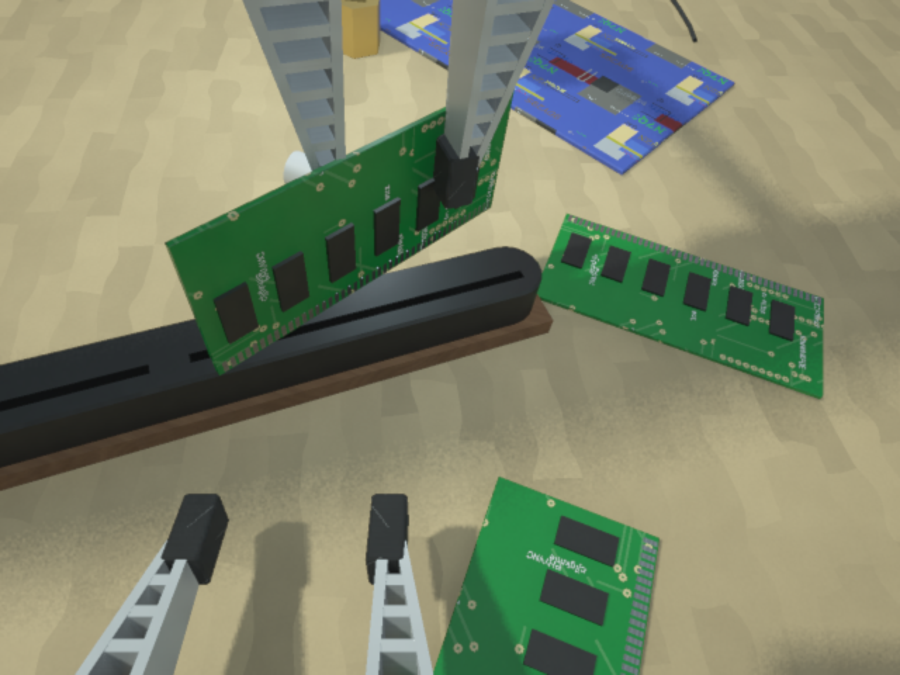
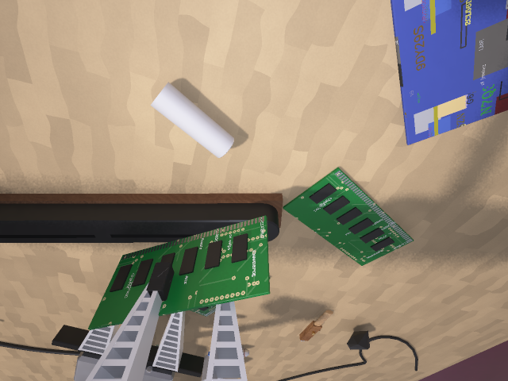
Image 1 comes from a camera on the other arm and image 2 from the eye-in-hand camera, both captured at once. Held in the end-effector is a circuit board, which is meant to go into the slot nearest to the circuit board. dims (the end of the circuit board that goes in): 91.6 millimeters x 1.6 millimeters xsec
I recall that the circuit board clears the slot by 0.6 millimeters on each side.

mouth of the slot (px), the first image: (369, 312)
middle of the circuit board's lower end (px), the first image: (370, 279)
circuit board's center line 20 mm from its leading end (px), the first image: (370, 225)
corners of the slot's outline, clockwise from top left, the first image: (193, 352), (516, 271), (521, 278), (195, 361)
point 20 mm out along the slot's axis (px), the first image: (368, 262)
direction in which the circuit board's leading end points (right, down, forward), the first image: [-0.08, 0.59, 0.81]
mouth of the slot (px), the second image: (189, 236)
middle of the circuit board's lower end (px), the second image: (189, 237)
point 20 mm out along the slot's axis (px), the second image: (182, 264)
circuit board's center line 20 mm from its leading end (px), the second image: (182, 268)
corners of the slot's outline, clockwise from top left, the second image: (112, 234), (265, 234), (265, 237), (113, 237)
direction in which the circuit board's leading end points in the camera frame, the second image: [0.00, -0.64, 0.77]
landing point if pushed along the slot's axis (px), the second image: (191, 229)
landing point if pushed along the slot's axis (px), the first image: (371, 293)
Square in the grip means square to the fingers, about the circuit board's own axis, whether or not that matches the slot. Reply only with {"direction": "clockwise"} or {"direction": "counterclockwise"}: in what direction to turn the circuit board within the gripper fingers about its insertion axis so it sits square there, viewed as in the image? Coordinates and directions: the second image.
{"direction": "clockwise"}
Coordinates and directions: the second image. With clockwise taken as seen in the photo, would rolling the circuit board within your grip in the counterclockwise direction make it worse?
Yes
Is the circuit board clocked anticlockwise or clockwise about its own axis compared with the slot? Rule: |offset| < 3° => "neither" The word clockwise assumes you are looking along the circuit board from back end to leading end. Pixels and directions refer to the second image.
anticlockwise
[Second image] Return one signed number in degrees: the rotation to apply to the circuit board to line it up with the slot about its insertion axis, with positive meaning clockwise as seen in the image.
22
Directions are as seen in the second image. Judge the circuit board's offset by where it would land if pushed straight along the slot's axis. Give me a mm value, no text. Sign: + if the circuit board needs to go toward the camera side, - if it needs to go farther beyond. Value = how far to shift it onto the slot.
-7
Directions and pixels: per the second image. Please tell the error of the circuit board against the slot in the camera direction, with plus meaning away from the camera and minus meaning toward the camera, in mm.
-7 mm
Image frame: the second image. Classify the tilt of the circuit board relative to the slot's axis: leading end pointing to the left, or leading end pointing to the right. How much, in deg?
0°
